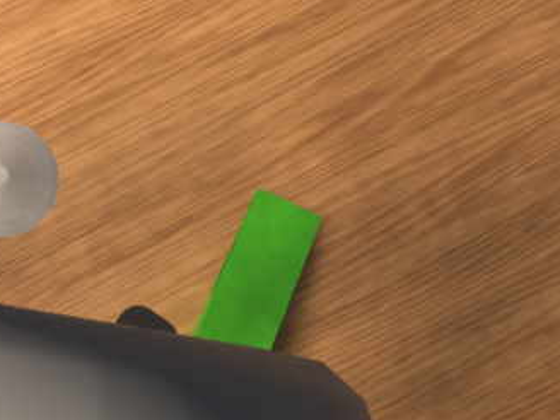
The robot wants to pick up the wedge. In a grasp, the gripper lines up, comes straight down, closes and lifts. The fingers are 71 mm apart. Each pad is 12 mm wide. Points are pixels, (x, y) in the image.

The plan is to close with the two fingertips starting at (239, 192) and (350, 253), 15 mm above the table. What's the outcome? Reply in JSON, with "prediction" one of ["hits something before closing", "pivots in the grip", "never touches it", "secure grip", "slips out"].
{"prediction": "never touches it"}
